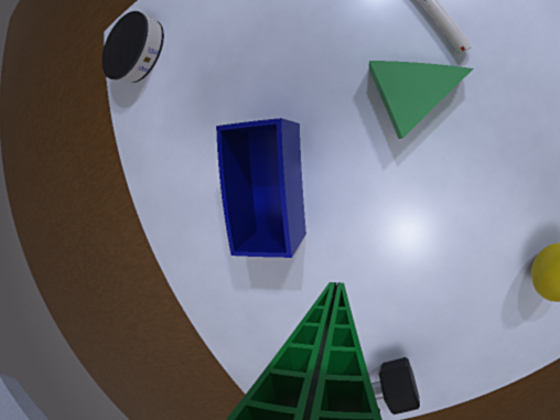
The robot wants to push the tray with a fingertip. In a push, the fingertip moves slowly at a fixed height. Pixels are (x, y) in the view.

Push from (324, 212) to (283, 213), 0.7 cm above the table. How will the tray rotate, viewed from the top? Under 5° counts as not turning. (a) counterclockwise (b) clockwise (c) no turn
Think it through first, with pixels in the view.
In the view, it goes mostly left.
The center of mass is at (266, 185). Projected to the push's height, it's at (272, 182).
The push's line passes below the center of mass.
Pushing left, below the center of mass, turns it clockwise.
Answer: b
